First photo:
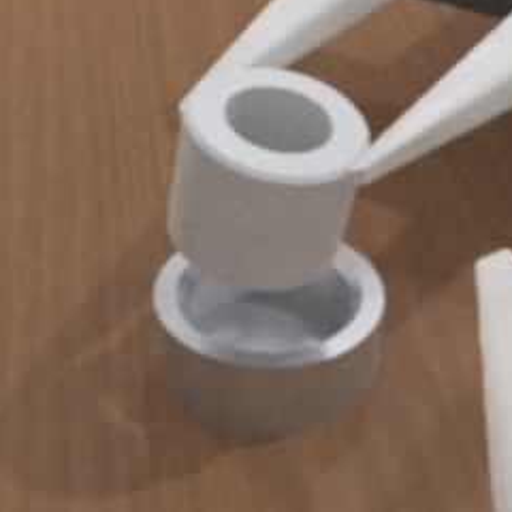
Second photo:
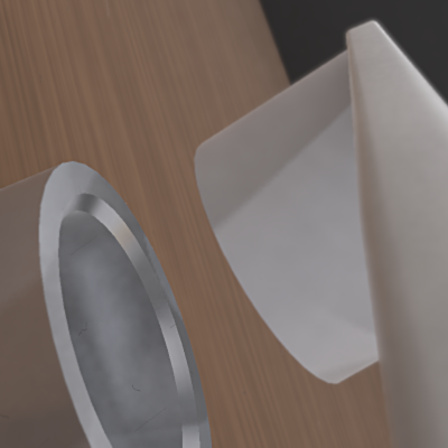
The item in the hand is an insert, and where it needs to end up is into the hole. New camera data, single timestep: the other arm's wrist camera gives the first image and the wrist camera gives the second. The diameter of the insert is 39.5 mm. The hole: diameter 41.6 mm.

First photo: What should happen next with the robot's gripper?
Tilt the insert's rear end 9° left and 7° away from the camera, pivoting on its leading end. Shift the insert 3.8 mm right and 6.2 mm away from the camera. Then slide it straight in.
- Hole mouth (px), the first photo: (269, 290)
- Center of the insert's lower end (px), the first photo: (254, 229)
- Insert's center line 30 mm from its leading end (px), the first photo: (278, 123)
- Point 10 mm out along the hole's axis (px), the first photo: (270, 257)
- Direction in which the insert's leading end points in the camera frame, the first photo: [-0.20, 0.73, 0.66]
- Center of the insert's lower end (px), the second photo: (272, 256)
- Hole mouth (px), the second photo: (134, 341)
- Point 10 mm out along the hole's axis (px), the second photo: (196, 318)
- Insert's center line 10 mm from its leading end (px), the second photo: (328, 222)
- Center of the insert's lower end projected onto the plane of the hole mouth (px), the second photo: (136, 308)
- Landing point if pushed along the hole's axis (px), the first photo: (253, 306)
